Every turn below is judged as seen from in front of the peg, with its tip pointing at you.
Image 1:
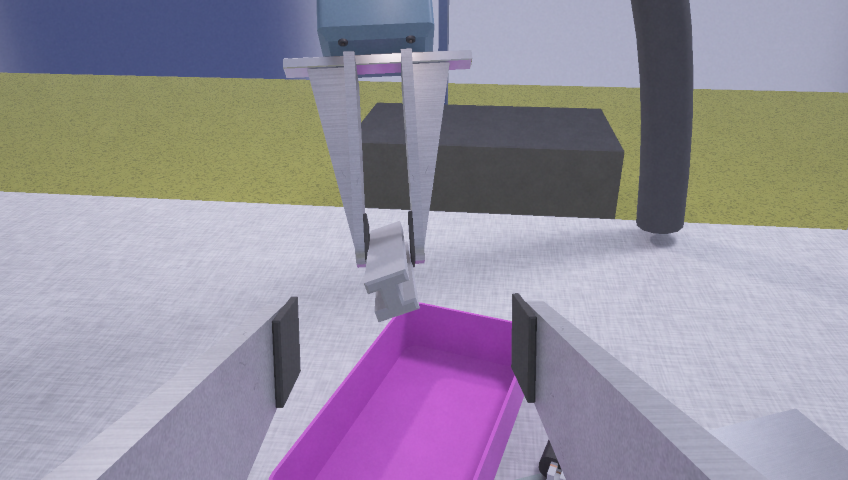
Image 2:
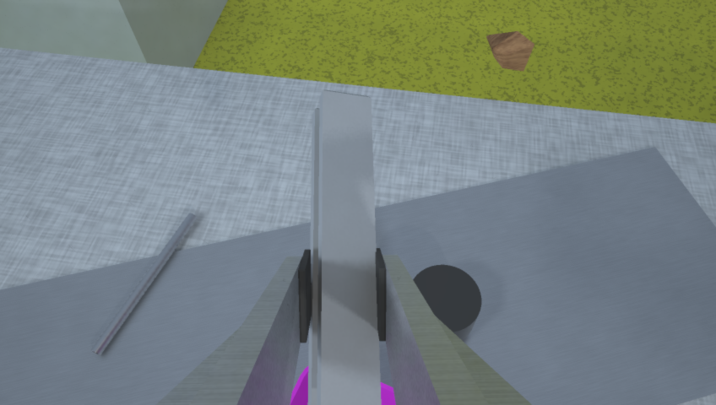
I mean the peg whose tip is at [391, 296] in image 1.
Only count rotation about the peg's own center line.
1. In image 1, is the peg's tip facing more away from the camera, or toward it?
toward
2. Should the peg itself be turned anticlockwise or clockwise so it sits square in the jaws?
clockwise
